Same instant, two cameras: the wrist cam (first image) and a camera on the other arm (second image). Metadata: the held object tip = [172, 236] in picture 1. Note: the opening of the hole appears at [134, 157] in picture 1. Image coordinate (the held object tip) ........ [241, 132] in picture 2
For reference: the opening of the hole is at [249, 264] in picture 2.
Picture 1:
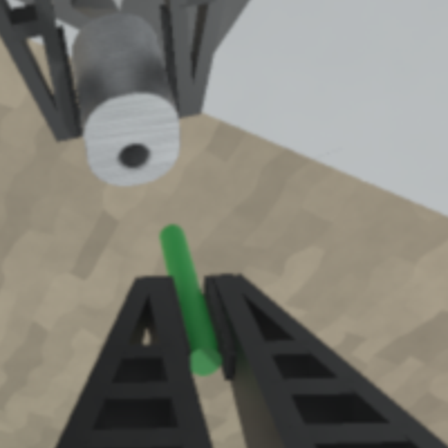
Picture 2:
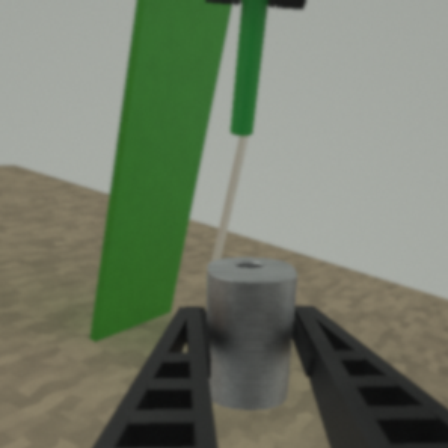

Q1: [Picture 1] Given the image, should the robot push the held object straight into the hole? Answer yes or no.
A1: No. Tilt the held object's rear end 20° away from the viewer, pivoting on its tip. Shift the held object 3.7 mm to the left and 3.2 mm away from the viewer. Then guide it straight in.
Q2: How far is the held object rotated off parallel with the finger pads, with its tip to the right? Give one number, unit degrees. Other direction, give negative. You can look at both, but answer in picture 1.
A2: 0
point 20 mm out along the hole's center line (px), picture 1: [148, 224]
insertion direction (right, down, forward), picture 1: [-0.10, -0.78, 0.62]
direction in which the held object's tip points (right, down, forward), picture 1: [-0.02, -0.54, 0.84]
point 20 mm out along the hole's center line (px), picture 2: [254, 171]
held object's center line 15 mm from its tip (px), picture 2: [250, 49]
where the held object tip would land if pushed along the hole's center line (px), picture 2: [235, 268]
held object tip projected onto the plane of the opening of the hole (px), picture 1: [149, 140]
